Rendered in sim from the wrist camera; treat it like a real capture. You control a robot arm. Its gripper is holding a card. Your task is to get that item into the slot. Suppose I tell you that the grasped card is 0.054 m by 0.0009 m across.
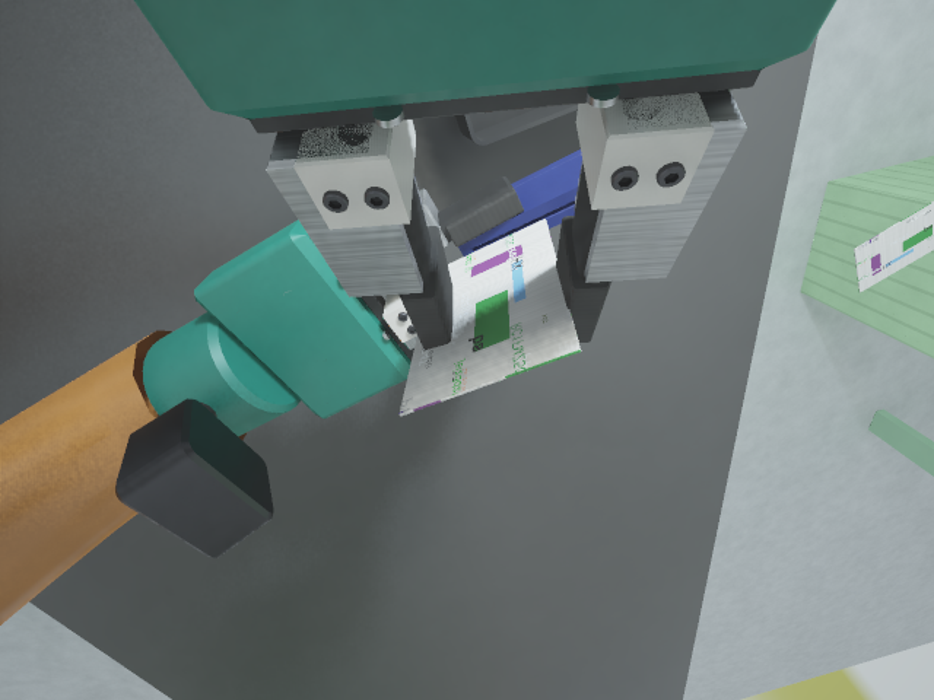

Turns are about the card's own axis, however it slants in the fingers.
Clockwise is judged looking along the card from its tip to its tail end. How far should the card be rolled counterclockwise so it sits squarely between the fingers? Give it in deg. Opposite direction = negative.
23

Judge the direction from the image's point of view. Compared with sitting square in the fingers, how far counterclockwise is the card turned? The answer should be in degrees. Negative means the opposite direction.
23
